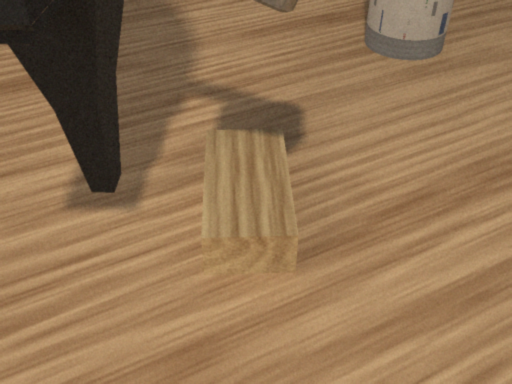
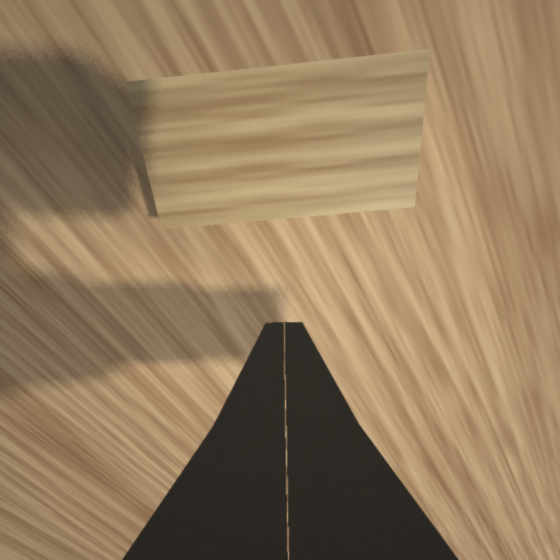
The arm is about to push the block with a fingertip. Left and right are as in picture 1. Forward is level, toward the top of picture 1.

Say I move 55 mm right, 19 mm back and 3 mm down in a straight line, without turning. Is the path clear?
No.
